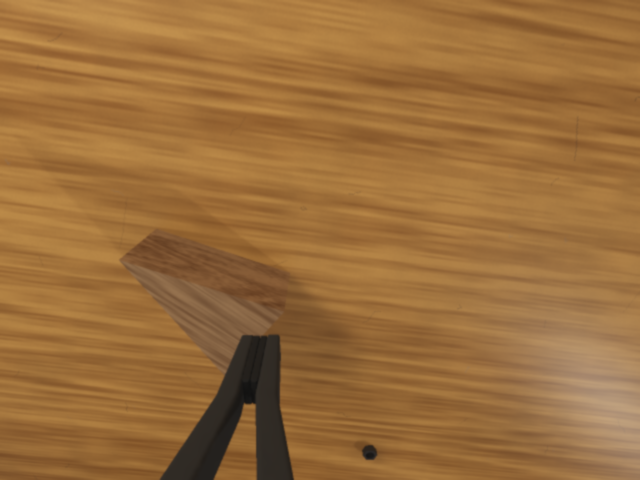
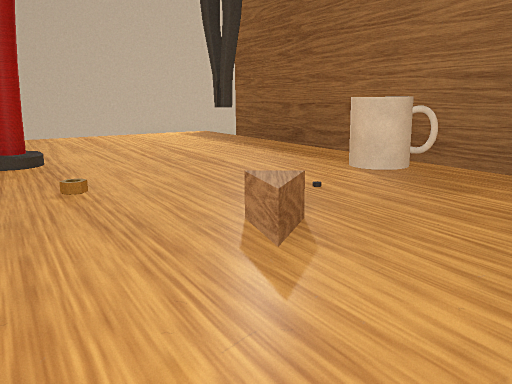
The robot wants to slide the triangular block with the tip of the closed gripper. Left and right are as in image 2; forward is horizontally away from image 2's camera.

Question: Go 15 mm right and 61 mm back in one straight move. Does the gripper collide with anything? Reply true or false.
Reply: false
